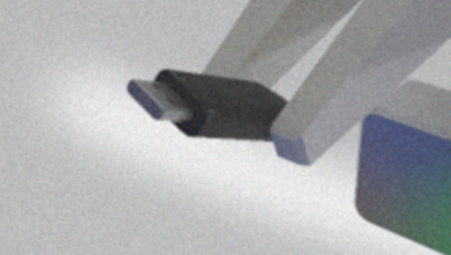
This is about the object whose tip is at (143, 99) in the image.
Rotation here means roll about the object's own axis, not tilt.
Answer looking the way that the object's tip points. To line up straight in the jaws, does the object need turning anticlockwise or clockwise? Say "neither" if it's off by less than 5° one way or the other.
Clockwise
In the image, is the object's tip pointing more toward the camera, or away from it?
Toward
